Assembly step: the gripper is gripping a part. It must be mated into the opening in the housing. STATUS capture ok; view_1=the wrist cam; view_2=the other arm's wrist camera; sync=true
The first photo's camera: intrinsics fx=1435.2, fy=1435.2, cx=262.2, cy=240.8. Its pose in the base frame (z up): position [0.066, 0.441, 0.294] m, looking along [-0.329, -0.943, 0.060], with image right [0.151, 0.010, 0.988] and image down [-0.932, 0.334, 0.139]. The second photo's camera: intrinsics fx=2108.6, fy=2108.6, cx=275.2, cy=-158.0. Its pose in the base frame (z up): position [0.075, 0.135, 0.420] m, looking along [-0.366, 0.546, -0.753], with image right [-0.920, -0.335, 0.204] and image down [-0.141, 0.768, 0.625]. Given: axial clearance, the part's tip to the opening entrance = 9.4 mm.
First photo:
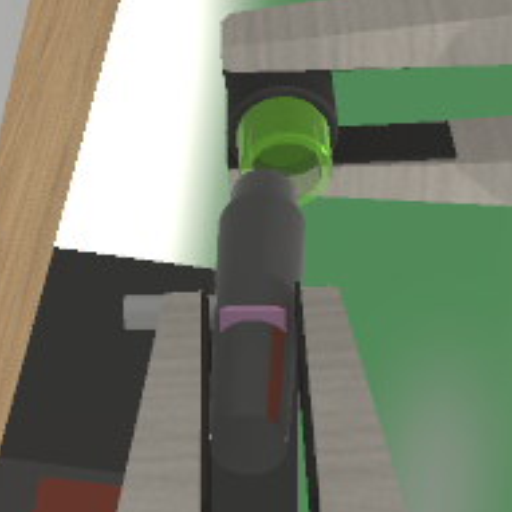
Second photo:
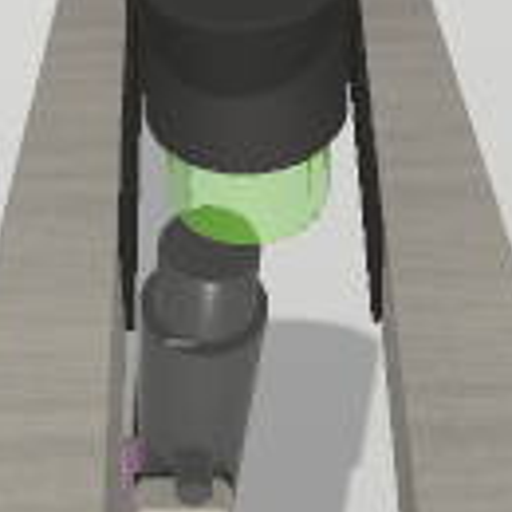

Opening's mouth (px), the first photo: [285, 172]
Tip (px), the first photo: [264, 195]
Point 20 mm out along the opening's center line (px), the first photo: [293, 266]
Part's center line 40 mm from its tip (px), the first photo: [251, 392]
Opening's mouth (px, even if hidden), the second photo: [249, 189]
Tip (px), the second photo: [209, 243]
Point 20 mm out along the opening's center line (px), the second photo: [254, 355]
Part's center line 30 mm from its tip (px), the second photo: [190, 452]
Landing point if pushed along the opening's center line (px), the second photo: [206, 162]
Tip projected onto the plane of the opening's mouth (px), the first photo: [261, 152]
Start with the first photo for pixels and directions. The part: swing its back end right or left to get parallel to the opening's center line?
Right
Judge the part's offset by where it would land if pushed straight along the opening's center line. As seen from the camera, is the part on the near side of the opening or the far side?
near
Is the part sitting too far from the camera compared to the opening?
No
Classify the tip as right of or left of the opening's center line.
Left
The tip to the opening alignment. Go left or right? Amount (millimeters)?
Right, 3 mm
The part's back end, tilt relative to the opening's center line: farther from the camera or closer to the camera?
Closer
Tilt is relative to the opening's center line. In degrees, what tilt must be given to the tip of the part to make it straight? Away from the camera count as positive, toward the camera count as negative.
-6°
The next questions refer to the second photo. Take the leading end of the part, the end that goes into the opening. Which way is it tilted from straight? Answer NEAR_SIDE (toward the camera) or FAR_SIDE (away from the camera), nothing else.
NEAR_SIDE
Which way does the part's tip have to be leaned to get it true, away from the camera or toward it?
Away
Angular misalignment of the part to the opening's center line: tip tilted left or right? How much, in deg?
Right, 5 deg
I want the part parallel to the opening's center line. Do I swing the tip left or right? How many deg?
Left, 5 deg
